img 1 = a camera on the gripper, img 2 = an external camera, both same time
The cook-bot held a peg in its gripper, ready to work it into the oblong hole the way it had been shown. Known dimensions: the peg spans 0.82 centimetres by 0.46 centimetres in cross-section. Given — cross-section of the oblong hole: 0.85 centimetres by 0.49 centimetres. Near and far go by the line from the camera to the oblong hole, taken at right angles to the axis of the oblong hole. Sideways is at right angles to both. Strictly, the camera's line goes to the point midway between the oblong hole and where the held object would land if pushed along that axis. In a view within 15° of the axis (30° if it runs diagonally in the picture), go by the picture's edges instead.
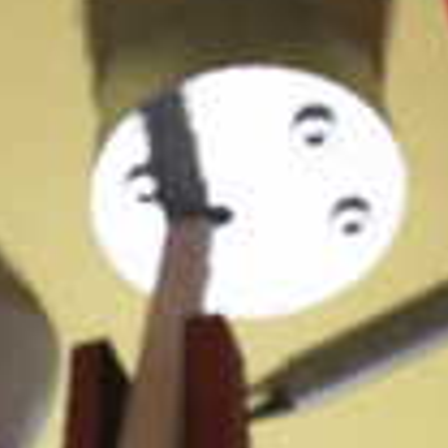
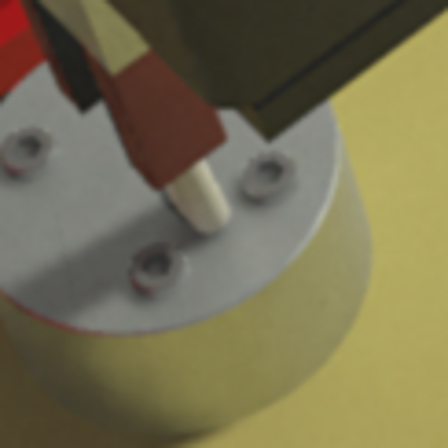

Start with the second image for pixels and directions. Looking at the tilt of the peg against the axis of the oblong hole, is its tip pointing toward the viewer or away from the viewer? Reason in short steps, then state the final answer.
If it were straight, the peg would be seen about 36° from end-on
It's seen about 29° from end-on
Its rear end leans 36 - 29 = 7° toward the viewer, so its tip points away from the viewer
Answer: away
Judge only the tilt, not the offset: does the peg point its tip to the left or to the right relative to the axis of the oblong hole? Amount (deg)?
right, 4°
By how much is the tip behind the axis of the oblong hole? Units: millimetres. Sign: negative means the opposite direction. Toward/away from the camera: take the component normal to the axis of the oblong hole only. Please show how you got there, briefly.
The second image: tip at (201, 204), oblong hole at (188, 198)
The first image: tip at (189, 233), oblong hole at (208, 219)
Let g be the gap along the axis, d the offset away from the second image's camera, and s the offset to the right in the second image
s ≈ 1.1 mm
In the second image it looks -1.3 mm out along the axis: 0.59 g + 0.81 d = -1.3
In the first image it looks -2.9 mm across the axis (right is positive): 1.0 d - 0.07 s = -2.9
Solving: g = 1.7 mm, d = -2.8 mm
Answer: -2.8
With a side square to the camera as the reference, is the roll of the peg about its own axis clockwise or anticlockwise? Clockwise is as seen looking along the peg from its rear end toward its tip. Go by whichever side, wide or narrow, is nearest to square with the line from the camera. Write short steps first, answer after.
Across its tip, its midline runs from (185, 217) to (216, 192)
Square to the camera, that would run from (183, 214) to (218, 195)
So it's rolled about 12° anticlockwise
Answer: anticlockwise
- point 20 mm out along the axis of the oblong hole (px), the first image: (214, 316)
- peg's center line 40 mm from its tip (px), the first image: (155, 434)
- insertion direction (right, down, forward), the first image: [-0.01, -0.56, 0.83]
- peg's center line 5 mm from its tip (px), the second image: (191, 186)
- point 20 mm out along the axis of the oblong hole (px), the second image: (152, 102)
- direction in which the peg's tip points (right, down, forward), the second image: [0.09, 0.54, 0.84]
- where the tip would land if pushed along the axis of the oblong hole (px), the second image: (204, 212)
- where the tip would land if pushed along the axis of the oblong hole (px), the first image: (188, 225)
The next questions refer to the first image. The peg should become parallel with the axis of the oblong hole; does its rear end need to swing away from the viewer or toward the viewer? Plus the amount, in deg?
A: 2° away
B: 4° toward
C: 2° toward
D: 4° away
D
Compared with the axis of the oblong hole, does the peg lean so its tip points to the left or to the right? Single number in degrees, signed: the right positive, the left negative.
7
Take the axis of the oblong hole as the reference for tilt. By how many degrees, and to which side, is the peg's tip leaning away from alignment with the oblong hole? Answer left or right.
7 degrees, right
